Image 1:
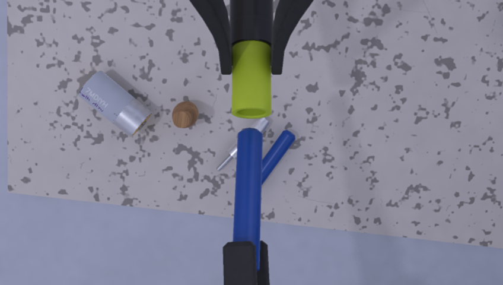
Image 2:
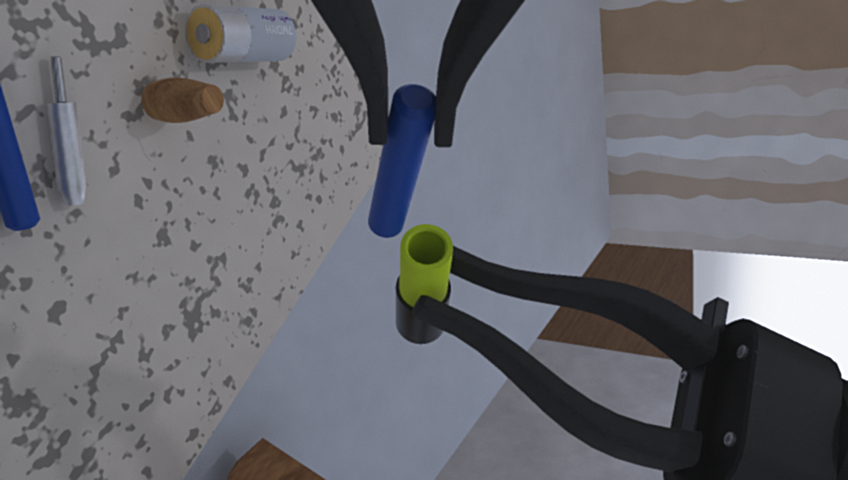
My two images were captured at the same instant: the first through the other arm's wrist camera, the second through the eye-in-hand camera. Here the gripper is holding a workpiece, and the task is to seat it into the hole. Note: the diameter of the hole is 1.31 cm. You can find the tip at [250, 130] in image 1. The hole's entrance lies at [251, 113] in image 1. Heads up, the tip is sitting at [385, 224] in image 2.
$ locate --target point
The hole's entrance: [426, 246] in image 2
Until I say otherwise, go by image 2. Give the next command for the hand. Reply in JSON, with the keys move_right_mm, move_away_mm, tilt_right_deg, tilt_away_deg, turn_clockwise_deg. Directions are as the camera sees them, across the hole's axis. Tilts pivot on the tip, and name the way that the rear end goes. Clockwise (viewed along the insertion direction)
{"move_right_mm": 14.3, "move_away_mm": -5.5, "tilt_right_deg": -8, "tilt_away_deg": 1, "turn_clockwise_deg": 0}
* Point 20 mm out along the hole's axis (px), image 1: [251, 156]
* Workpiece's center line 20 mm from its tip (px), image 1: [248, 170]
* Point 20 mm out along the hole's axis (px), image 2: [429, 215]
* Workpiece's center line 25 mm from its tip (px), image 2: [395, 184]
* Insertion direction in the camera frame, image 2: [-0.04, 0.50, 0.87]
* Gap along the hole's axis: 4.3 mm
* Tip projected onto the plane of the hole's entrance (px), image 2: [385, 231]
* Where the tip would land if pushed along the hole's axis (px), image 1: [250, 122]
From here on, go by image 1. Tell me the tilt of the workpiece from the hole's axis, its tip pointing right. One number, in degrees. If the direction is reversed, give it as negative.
2
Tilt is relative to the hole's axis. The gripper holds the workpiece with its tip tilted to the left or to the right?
The tip is tilted to the right.
